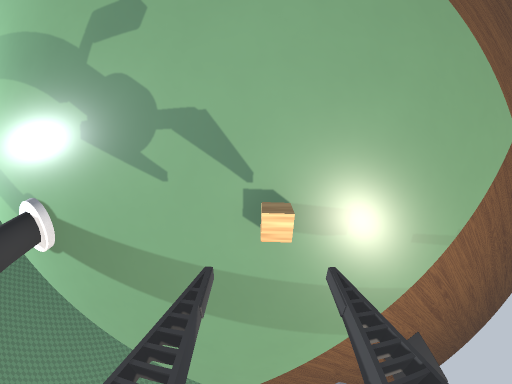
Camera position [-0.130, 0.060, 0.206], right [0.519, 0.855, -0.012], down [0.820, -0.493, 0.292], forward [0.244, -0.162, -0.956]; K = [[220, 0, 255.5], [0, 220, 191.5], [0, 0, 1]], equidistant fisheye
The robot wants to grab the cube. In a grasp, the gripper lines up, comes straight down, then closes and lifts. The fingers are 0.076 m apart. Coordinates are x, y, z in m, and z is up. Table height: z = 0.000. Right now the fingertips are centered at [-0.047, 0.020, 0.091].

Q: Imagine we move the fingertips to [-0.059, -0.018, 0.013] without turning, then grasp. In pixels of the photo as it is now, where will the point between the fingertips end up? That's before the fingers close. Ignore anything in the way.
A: [227, 232]

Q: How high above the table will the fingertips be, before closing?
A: 0.013 m

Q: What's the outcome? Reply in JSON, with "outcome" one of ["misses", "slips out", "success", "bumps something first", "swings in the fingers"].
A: {"outcome": "bumps something first"}

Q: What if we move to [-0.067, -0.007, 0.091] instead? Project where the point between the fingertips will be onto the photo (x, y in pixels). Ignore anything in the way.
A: [221, 269]

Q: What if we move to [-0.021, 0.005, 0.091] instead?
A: [271, 305]

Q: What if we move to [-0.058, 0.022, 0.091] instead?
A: [265, 262]

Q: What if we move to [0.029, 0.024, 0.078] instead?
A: [316, 317]

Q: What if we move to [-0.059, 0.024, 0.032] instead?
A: [265, 220]

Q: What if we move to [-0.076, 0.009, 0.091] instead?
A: [232, 249]

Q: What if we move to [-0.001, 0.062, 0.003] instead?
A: [322, 234]
